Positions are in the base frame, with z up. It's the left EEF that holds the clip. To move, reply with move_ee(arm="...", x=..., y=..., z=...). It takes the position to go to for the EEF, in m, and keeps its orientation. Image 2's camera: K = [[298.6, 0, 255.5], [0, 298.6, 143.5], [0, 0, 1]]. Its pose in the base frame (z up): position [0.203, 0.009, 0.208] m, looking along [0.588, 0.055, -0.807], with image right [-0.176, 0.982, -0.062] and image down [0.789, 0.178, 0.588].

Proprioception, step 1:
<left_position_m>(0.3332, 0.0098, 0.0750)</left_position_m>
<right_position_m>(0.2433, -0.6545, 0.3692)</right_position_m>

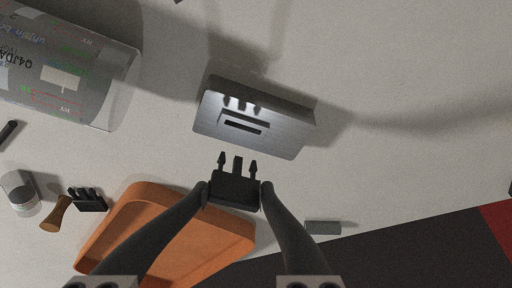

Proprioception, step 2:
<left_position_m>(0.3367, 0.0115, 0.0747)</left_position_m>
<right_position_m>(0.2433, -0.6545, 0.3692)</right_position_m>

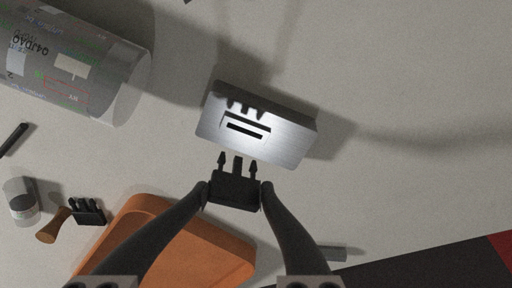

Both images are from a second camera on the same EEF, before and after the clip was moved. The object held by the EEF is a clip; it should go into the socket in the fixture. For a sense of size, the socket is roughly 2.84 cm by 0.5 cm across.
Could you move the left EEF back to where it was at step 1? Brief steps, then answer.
Now at (0.3367, 0.0115, 0.0747)
Move by (-0.0035, -0.0017, 0.0003)
x: 0.3367 - 0.0035 = 0.3332
y: 0.0115 - 0.0017 = 0.0098
z: 0.0747 + 0.0003 = 0.0750
Answer: move_ee(arm="left", x=0.3332, y=0.0098, z=0.0750)
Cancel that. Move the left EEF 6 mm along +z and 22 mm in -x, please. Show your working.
Now at (0.3367, 0.0115, 0.0747)
Move by (-0.0220, 0.0000, 0.0060)
x: 0.3367 - 0.0220 = 0.3147
y: 0.0115 + 0.0000 = 0.0115
z: 0.0747 + 0.0060 = 0.0807
Answer: move_ee(arm="left", x=0.3147, y=0.0115, z=0.0807)
